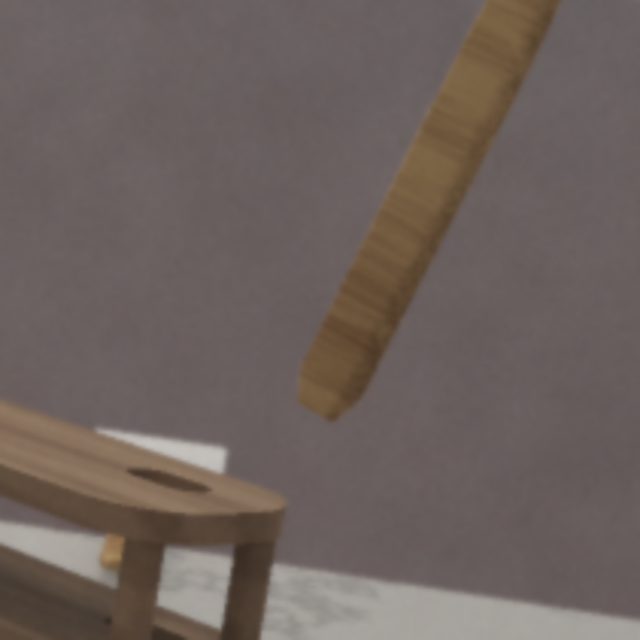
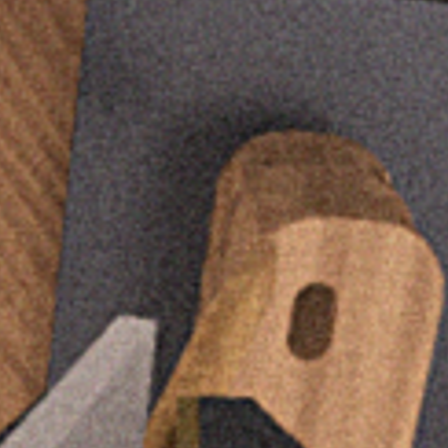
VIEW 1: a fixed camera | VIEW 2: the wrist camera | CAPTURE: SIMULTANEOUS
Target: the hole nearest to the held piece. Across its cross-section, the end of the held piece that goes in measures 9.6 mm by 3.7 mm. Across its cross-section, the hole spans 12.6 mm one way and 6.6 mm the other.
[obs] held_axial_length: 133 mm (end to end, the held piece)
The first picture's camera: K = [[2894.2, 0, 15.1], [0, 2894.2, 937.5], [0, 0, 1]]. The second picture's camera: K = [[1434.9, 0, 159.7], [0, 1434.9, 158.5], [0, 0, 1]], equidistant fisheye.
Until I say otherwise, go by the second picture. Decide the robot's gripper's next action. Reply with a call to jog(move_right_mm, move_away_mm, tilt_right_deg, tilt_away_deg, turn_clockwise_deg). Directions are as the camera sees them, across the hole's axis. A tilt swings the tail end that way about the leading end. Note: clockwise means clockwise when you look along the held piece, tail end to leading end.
jog(3.7, 16.1, 9, 16, 2)
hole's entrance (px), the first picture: [168, 480]
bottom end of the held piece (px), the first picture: [315, 412]
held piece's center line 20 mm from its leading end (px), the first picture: [392, 260]
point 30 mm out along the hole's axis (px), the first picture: [206, 234]
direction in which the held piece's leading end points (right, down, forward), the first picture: [-0.43, 0.86, 0.28]
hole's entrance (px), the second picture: [312, 322]
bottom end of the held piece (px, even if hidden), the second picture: [265, 264]
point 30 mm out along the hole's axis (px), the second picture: [347, 426]
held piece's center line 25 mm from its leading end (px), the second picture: [241, 307]
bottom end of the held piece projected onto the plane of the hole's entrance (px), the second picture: [255, 232]
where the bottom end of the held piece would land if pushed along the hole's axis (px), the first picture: [300, 502]
